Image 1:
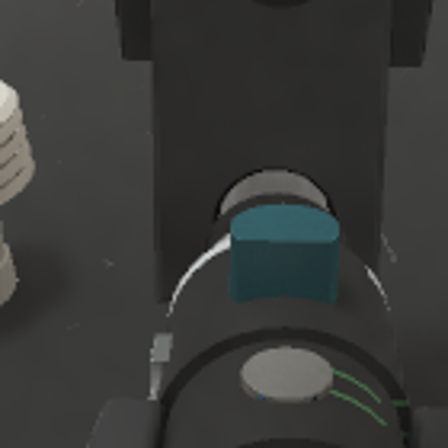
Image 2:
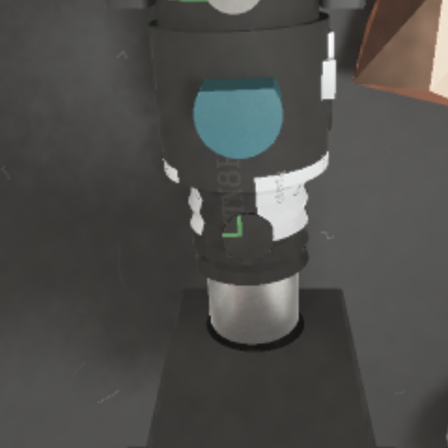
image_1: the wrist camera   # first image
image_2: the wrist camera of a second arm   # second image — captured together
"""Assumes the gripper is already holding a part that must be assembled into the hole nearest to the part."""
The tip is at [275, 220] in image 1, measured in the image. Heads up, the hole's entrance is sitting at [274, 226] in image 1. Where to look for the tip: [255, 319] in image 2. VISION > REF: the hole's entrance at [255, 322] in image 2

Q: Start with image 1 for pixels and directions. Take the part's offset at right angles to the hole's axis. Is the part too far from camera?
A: No

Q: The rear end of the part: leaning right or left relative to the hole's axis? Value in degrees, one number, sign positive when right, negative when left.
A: 2.3
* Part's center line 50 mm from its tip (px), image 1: [280, 358]
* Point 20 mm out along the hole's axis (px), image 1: [272, 271]
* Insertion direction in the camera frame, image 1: [0.01, -0.28, 0.96]
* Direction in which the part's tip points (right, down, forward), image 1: [-0.03, -0.29, 0.96]
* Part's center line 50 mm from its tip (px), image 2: [244, 124]
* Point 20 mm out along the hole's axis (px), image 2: [255, 253]
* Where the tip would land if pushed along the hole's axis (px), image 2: [255, 327]
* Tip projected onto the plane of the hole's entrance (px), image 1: [275, 214]

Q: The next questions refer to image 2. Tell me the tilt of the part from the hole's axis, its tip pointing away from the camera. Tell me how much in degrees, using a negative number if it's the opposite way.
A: -0.6
